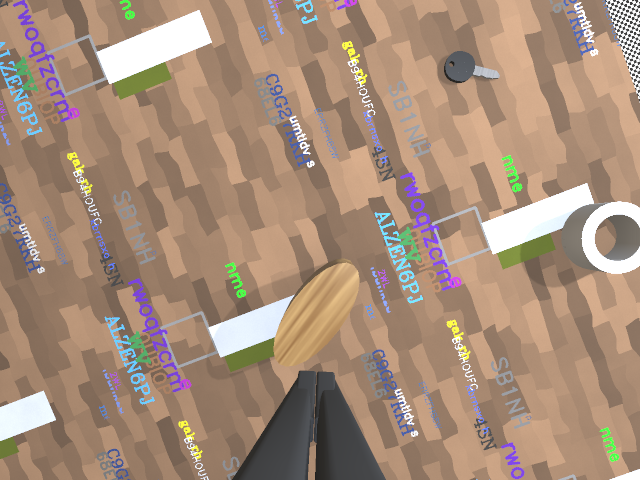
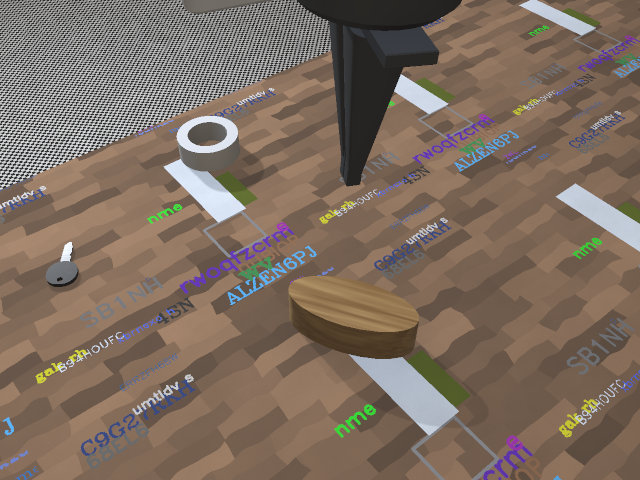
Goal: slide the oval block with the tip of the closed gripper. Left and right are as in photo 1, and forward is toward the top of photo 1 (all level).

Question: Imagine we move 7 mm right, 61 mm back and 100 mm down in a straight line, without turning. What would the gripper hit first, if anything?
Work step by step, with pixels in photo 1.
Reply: Path of the gripper's tip: [316, 380] to [329, 397]
Height above the table: 129 mm to 28 mm
Nothing is in the way.
Answer: Nothing
